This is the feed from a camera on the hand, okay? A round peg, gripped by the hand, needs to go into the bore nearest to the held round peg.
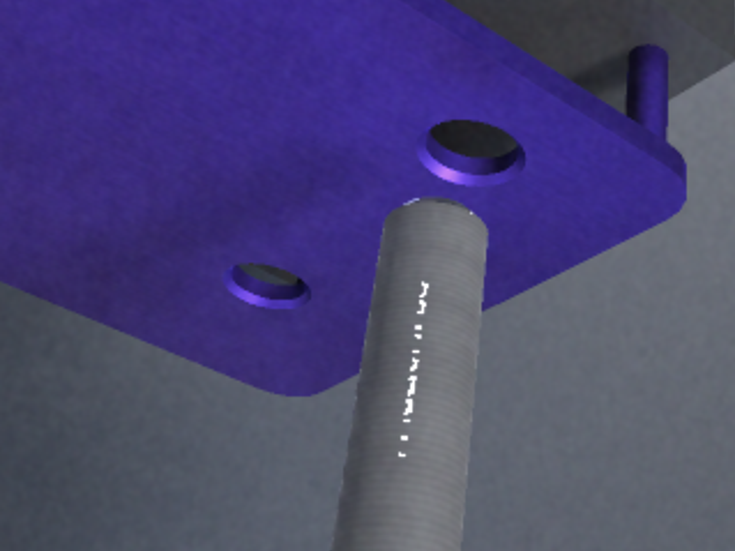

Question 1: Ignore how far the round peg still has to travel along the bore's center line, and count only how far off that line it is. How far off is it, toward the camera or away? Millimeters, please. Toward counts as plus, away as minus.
+6.5 mm
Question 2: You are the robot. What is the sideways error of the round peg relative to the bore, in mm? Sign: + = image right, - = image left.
-2.2 mm
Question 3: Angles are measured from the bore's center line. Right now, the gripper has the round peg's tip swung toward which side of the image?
Left
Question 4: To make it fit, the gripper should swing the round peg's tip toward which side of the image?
Right
